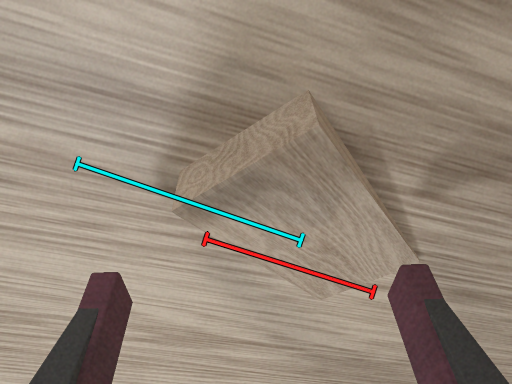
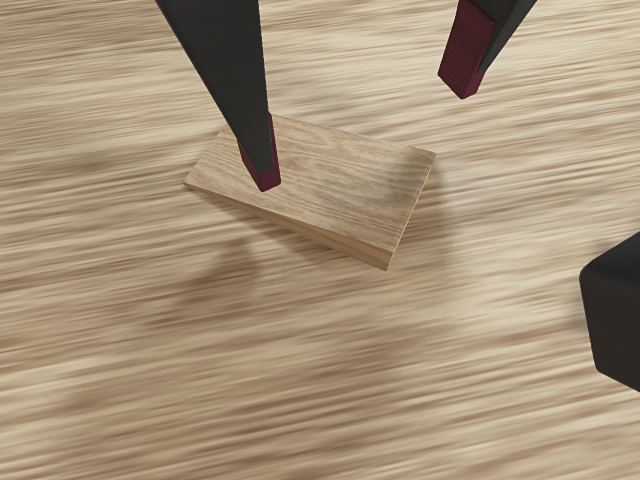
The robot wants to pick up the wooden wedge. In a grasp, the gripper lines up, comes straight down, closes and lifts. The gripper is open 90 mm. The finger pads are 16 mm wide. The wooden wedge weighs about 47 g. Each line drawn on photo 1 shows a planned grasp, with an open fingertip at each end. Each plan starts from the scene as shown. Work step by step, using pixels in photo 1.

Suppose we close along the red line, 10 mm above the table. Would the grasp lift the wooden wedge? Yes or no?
Open fingertips: (205, 239) and (373, 292)
Way in: clear.
The fingers overlap it by 7 mm from their tips.
They meet a corner or a slope.
That's too steep for friction to hold.
Answer: No

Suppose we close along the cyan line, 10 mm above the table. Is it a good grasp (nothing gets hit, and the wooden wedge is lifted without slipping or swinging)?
Open fingertips: (77, 163) and (300, 240)
Way in: a finger hits the wooden wedge at (314, 235).
Answer: No.
